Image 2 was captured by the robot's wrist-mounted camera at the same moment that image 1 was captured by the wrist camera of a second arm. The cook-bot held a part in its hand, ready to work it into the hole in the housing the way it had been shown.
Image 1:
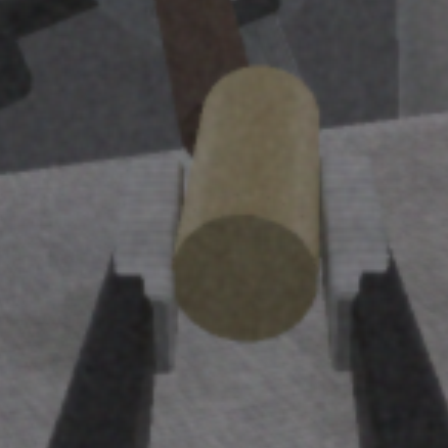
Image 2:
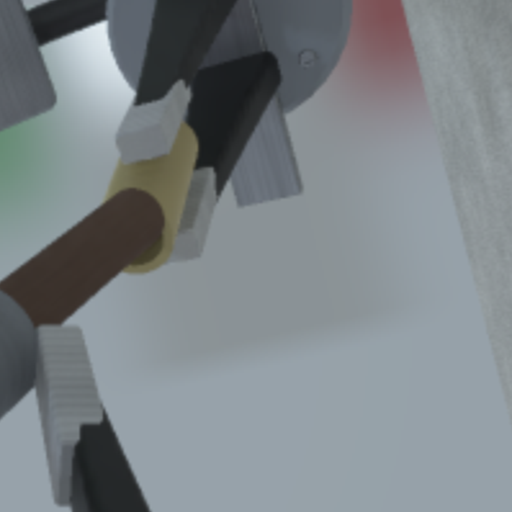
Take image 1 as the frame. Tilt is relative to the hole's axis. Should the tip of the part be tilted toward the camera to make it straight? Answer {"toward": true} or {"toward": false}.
{"toward": true}

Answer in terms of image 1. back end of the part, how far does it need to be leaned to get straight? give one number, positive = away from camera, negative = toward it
+10.4°

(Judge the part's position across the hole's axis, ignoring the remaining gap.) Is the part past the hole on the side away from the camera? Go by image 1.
Yes

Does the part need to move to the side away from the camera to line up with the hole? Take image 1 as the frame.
No

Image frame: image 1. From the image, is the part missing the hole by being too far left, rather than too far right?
Yes

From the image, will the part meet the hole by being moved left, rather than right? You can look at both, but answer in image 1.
No

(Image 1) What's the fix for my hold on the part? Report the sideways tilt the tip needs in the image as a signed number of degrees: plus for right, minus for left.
-13.0°
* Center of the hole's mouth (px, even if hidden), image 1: (260, 120)
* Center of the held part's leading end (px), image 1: (223, 131)
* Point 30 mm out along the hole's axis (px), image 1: (268, 39)
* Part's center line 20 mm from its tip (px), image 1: (204, 51)
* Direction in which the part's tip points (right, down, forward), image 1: [0.14, 0.60, -0.79]
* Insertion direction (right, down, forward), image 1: [-0.07, 0.43, -0.90]
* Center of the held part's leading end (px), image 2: (135, 217)
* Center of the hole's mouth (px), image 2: (132, 239)
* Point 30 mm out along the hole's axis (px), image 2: (105, 324)
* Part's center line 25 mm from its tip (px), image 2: (76, 265)
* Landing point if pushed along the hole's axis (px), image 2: (136, 213)
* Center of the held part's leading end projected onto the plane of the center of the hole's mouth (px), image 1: (222, 137)
